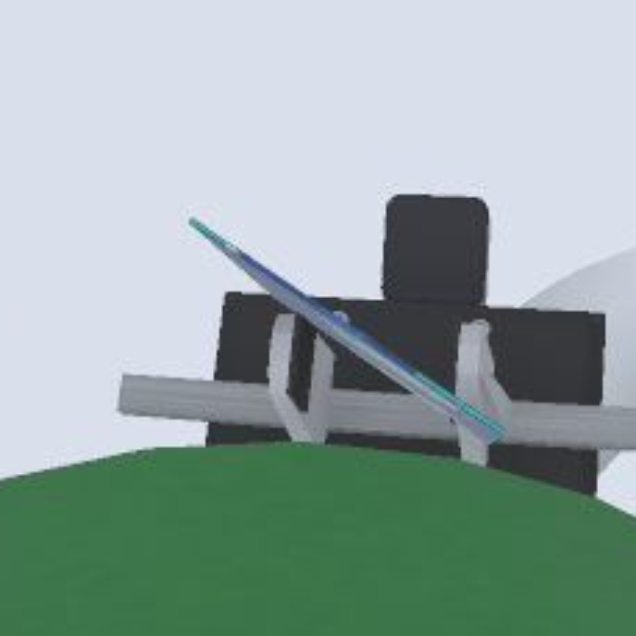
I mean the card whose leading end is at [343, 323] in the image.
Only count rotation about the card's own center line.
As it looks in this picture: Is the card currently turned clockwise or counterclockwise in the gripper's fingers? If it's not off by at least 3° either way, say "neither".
clockwise
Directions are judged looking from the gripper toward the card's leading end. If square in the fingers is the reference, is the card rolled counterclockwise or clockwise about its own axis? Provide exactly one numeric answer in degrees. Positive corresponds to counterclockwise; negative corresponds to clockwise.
30.3
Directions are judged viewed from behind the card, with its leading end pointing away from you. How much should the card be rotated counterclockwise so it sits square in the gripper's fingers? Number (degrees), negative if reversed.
-30.3
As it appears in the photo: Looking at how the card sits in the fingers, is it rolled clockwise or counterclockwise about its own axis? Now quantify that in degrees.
30.3° clockwise
